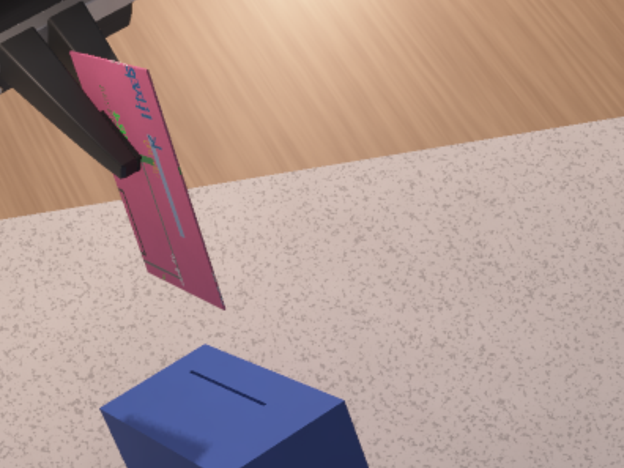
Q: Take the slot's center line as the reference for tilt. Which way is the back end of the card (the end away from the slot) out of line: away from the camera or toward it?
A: Toward it
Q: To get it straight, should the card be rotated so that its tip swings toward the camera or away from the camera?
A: Toward the camera
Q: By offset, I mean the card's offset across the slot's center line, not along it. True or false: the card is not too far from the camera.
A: False
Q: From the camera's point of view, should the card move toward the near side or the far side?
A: Toward the near side.
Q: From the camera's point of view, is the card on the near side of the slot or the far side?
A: The far side.
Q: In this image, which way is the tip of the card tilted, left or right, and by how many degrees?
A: Left, 3 degrees
